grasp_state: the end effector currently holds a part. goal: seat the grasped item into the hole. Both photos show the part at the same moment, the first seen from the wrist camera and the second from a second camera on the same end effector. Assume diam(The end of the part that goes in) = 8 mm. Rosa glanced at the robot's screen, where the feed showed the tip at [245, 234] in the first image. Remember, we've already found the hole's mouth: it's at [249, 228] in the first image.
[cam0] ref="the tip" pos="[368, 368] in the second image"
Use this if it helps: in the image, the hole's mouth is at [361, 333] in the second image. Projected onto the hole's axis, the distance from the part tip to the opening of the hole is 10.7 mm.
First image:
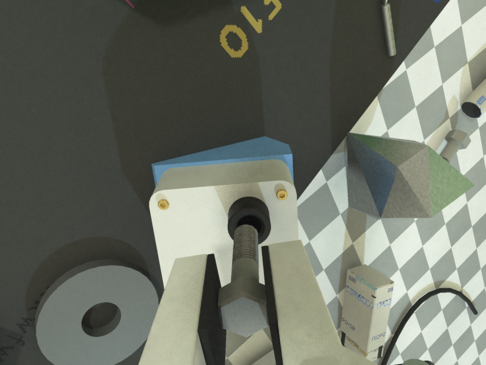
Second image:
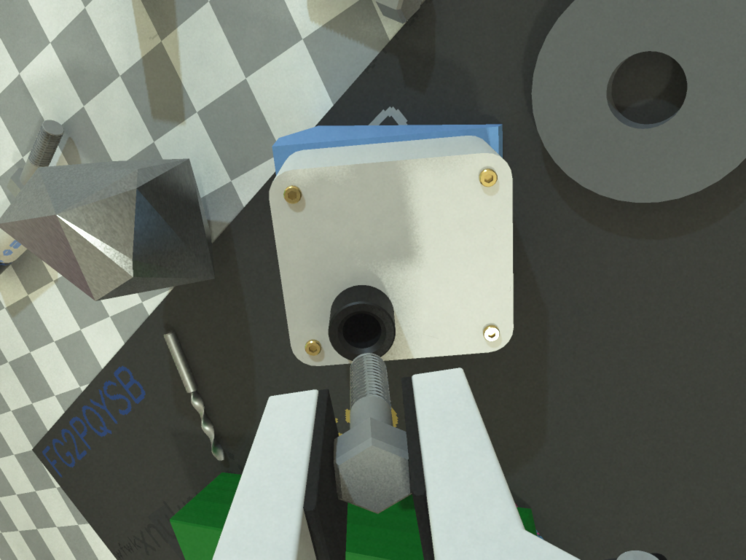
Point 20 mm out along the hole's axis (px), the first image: [250, 258]
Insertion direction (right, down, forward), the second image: [-0.01, -0.36, 0.93]
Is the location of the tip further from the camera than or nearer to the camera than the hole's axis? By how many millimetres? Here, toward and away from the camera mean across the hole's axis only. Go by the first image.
Nearer, 3 mm
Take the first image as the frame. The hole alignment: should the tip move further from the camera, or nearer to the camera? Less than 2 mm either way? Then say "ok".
Further
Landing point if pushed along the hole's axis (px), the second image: [368, 345]
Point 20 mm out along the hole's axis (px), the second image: [361, 377]
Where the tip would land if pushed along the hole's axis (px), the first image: [245, 219]
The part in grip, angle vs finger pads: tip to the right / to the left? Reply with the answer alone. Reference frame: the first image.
Right
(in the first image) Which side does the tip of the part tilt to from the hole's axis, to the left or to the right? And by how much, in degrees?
Right, 2°
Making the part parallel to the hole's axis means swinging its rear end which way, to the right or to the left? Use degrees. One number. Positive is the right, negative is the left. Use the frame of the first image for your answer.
+2
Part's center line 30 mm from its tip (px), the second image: [372, 448]
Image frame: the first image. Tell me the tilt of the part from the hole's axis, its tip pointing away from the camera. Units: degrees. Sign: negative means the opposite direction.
-3
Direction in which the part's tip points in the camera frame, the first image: [0.02, -0.41, 0.91]
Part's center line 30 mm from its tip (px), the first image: [244, 294]
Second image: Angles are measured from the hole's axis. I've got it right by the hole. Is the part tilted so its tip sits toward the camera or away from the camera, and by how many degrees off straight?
Tip away from the camera, 3°
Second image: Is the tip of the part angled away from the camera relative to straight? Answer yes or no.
yes
